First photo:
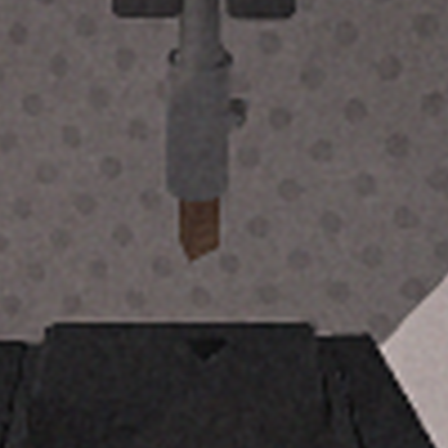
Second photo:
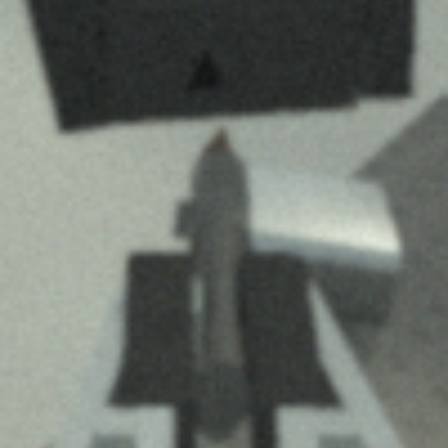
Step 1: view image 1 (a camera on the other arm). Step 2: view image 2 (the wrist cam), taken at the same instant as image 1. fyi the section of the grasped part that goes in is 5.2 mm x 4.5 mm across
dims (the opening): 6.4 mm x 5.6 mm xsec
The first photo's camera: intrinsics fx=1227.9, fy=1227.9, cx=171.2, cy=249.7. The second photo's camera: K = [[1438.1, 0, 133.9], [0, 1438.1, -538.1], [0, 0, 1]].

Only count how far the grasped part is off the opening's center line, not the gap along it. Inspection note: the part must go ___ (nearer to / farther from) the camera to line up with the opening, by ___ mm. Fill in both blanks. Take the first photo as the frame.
Nearer to, 4.2 mm
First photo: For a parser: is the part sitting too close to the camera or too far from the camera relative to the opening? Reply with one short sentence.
It is too far from the camera.
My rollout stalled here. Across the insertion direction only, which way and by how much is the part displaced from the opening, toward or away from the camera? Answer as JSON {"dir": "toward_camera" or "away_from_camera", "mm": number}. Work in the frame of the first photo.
{"dir": "away_from_camera", "mm": 4.2}
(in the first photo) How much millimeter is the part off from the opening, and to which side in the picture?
1.0 mm to the left
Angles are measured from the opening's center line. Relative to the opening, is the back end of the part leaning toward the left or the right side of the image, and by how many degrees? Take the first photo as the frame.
Toward the right side, 2 degrees
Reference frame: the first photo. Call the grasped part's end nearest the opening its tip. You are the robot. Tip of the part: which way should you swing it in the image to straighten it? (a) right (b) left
a
